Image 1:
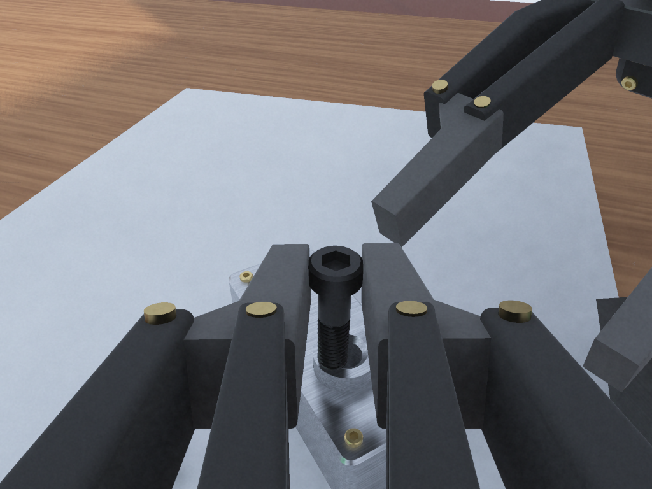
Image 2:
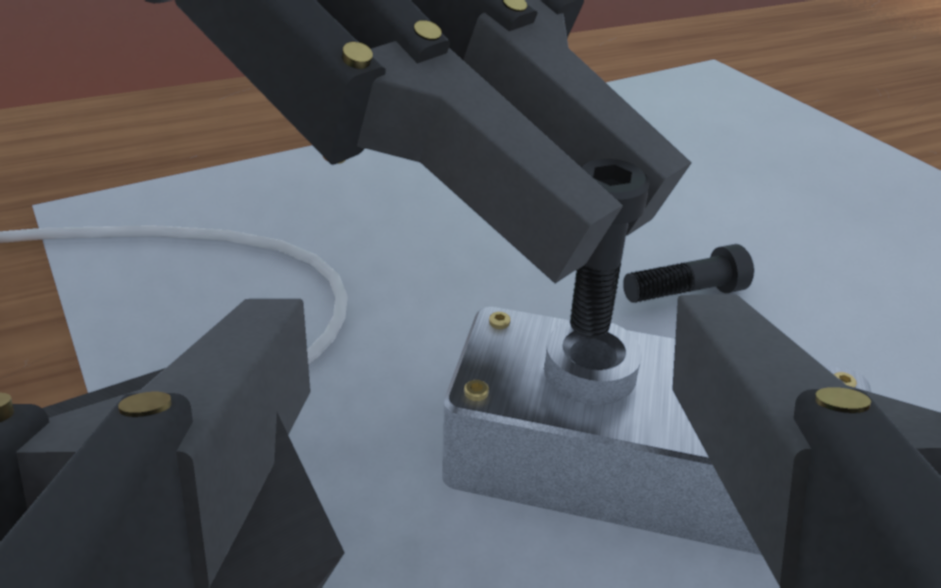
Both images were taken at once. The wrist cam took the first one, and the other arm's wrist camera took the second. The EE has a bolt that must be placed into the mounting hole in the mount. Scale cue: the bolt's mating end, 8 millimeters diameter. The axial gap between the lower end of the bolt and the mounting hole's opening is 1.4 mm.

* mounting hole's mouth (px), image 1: [345, 350]
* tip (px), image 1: [332, 359]
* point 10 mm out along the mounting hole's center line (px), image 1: [346, 324]
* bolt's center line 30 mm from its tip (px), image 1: [335, 270]
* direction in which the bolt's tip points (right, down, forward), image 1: [-0.01, 0.80, 0.60]
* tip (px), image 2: [589, 324]
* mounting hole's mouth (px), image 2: [594, 348]
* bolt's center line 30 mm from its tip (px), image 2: [610, 189]
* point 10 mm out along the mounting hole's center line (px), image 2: [601, 306]
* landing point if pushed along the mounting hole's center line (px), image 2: [588, 330]
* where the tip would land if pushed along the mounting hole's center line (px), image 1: [332, 362]

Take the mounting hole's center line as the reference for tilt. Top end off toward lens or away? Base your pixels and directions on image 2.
toward

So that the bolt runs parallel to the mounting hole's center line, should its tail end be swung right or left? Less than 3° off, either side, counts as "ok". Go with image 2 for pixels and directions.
ok

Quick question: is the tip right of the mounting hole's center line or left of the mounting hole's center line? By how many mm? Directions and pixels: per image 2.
left, 2 mm

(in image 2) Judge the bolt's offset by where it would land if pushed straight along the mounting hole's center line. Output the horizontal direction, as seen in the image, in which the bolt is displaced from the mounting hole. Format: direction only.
left

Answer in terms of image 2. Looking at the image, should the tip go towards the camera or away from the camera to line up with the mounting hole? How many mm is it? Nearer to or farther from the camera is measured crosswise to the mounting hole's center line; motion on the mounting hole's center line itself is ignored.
towards, 5 mm

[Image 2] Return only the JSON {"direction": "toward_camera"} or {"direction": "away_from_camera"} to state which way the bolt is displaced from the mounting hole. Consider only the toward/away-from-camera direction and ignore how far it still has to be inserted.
{"direction": "away_from_camera"}

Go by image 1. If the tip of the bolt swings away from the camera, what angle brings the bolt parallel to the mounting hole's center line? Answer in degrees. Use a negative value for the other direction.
0

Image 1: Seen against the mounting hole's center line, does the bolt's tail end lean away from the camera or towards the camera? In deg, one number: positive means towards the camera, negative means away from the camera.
0
